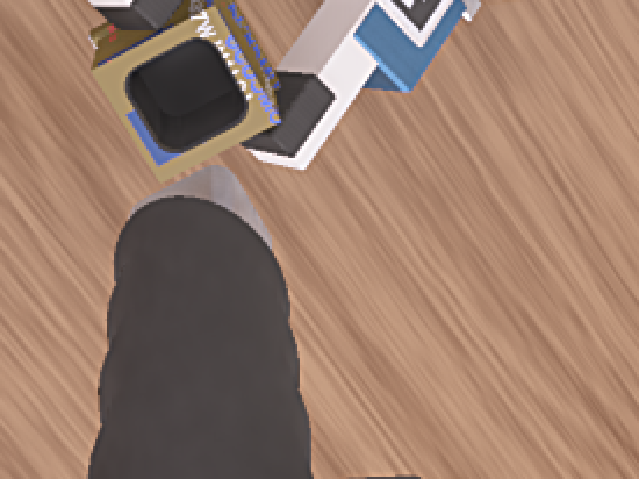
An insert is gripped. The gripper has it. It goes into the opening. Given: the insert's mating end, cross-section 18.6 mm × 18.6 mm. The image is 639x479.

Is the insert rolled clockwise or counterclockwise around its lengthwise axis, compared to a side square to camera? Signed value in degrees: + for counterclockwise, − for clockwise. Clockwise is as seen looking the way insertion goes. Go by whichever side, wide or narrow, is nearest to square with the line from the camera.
27.3
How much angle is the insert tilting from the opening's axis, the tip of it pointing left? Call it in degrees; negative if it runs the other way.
-0.1
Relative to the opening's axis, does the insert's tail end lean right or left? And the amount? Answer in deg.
left, 0.1°
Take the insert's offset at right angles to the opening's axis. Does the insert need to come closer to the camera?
Yes.
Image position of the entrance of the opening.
(186, 96)
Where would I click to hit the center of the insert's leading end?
(200, 228)
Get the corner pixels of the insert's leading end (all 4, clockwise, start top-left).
(124, 209), (223, 158), (275, 247), (179, 295)
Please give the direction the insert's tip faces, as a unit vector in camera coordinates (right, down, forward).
[-0.04, -0.30, 0.95]
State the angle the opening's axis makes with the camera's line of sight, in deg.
20.6°
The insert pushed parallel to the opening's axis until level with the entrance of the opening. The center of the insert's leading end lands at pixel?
(196, 105)
